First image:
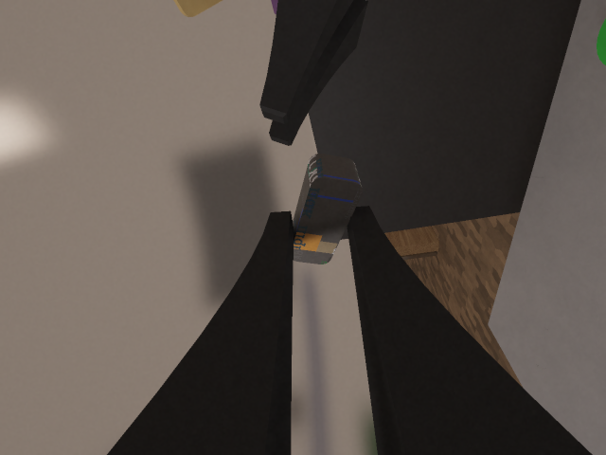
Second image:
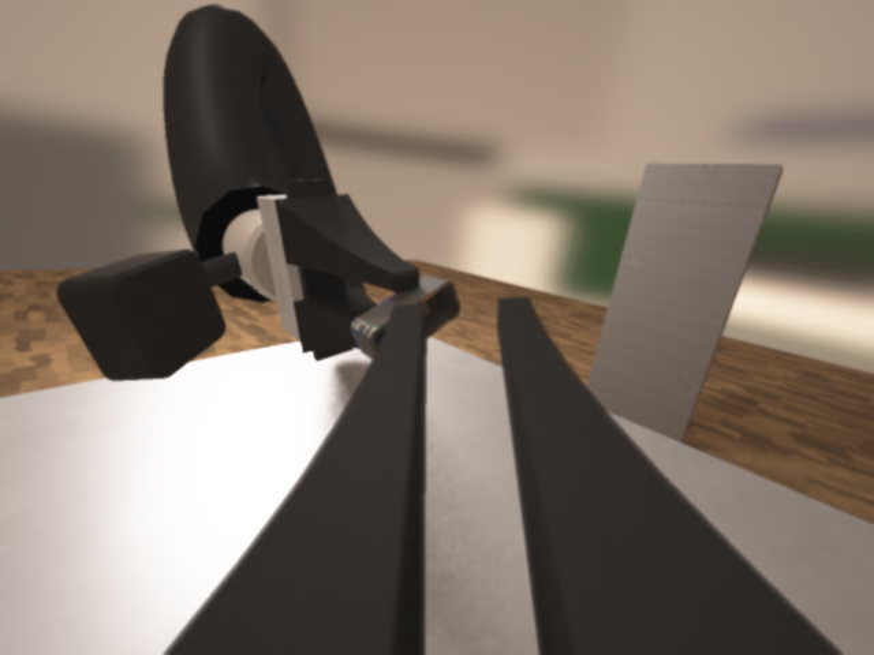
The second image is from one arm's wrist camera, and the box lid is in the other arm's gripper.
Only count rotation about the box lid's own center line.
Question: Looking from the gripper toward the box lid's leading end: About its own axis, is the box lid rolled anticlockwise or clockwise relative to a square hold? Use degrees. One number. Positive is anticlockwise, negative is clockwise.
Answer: -18

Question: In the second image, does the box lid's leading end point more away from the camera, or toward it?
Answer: Toward
